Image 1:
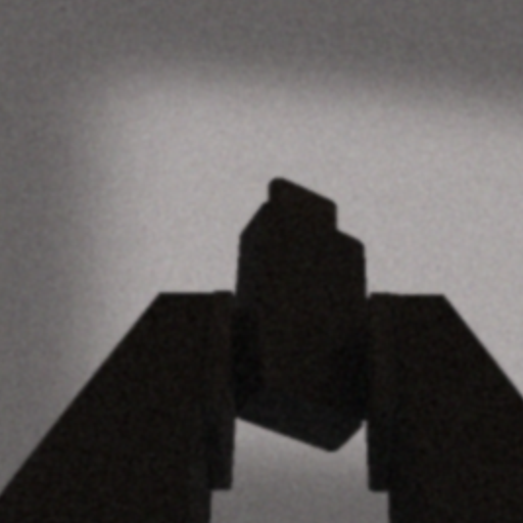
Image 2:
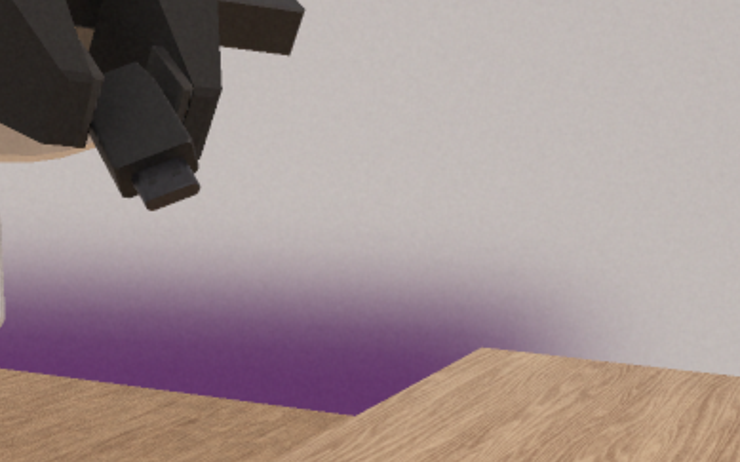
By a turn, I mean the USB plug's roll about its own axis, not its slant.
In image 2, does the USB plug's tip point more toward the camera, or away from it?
Toward
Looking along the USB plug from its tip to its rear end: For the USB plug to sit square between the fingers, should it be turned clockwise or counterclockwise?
Clockwise
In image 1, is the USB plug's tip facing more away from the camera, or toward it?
Away
